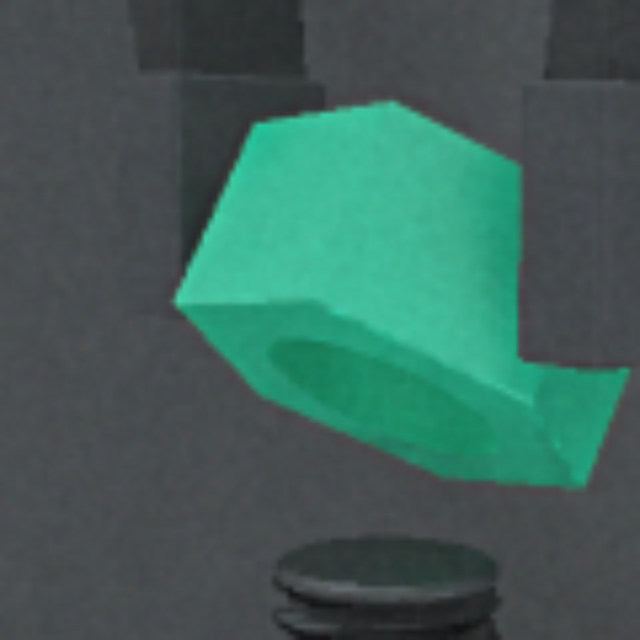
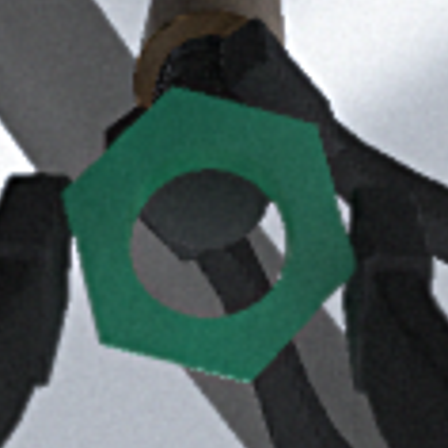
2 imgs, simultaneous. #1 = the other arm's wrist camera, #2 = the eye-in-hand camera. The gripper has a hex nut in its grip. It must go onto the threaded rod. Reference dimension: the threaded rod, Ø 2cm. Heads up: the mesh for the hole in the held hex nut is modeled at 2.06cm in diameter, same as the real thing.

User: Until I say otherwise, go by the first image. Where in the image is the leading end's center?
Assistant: (383, 399)
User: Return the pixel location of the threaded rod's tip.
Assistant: (387, 560)
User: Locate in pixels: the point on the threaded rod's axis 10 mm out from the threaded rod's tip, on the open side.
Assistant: (388, 445)
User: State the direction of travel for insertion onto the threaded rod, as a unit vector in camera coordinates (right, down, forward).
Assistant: [-0.03, 0.97, 0.25]
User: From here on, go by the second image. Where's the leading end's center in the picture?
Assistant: (208, 245)
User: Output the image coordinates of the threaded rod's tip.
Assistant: (206, 189)
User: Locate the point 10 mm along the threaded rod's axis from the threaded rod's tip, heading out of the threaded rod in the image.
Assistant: (204, 220)
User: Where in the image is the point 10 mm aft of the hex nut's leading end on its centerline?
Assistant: (210, 237)
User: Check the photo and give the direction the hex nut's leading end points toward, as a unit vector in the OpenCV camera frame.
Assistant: [-0.13, 0.24, 0.96]
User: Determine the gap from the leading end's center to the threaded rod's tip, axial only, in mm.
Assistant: 14.2 mm
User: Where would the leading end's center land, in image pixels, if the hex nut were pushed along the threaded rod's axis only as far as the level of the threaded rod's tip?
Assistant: (211, 200)
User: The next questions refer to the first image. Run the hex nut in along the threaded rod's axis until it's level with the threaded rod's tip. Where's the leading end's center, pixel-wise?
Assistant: (382, 564)
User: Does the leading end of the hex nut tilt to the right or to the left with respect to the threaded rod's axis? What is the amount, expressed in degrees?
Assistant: Left, 22°
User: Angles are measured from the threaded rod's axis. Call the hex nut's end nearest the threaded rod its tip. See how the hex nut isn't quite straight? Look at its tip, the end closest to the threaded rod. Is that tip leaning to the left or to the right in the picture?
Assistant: Left
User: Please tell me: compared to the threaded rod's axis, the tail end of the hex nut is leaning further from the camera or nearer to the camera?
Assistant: Further
